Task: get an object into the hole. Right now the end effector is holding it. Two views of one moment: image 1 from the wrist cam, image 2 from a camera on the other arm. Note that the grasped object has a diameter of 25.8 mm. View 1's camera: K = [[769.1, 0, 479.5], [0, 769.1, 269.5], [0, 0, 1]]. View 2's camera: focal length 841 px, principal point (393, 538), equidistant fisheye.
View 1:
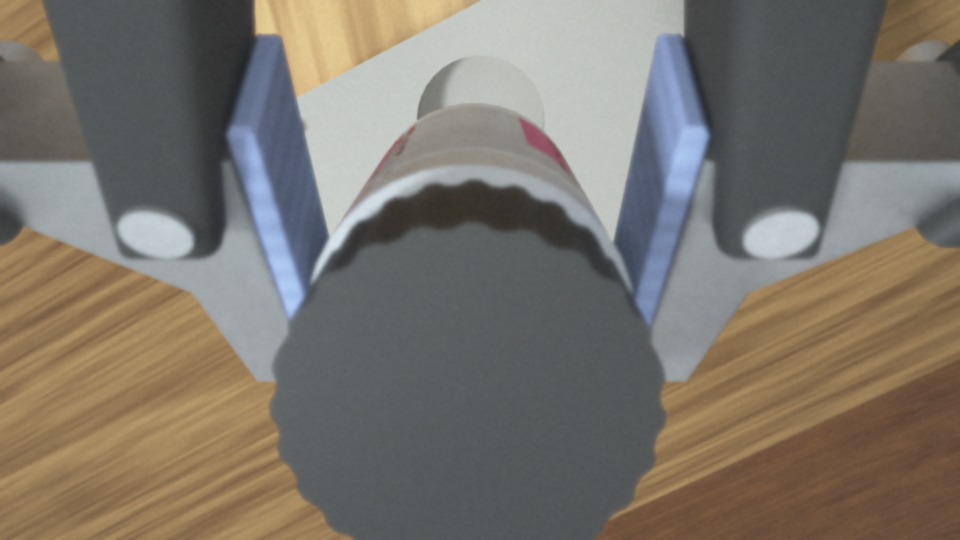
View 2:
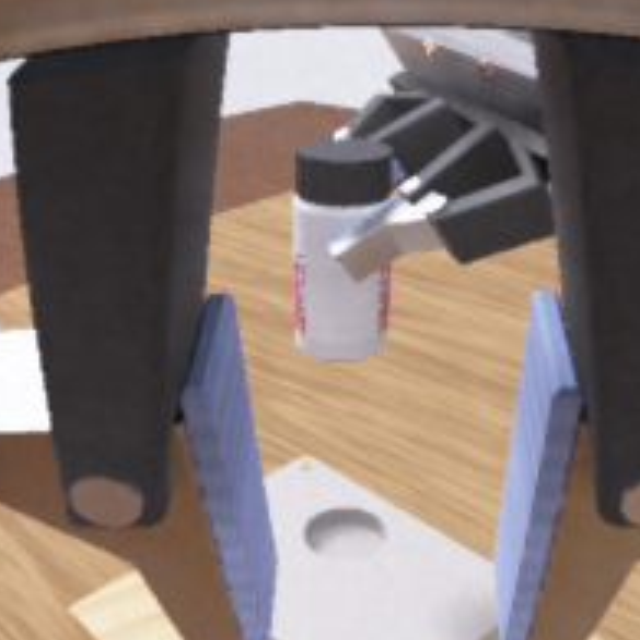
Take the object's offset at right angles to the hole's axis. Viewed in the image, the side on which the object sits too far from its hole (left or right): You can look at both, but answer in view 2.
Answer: Left

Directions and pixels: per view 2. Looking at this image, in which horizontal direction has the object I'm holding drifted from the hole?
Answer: To the left.

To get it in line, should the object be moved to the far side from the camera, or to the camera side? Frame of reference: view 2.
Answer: To the far side from the camera, 0.8 mm.
